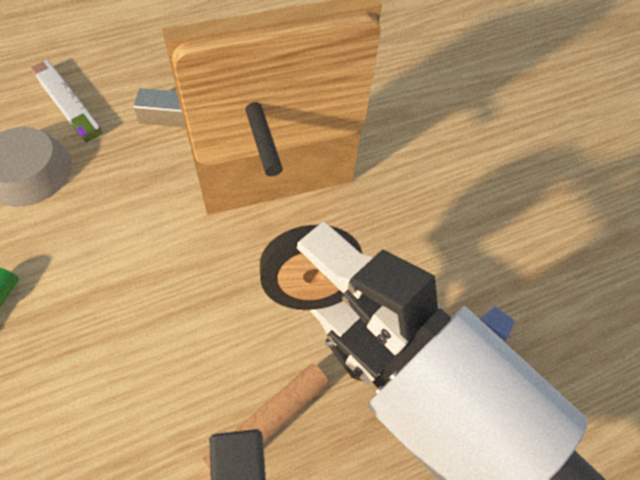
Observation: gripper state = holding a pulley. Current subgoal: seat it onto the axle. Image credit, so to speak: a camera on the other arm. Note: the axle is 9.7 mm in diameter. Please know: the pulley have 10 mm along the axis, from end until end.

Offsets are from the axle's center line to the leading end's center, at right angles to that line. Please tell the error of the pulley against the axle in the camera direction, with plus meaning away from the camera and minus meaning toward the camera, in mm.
+16.5 mm

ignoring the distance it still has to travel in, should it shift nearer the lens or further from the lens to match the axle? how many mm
nearer the lens, 16.5 mm

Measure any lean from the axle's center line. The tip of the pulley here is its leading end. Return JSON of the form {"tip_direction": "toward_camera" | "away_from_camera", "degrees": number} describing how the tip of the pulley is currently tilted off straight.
{"tip_direction": "away_from_camera", "degrees": 18.7}

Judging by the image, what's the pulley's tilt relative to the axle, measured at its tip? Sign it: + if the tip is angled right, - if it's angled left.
7.2°

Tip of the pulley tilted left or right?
Right

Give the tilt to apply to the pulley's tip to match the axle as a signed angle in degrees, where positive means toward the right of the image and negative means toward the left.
-7.2°

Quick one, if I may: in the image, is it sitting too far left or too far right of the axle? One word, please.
right
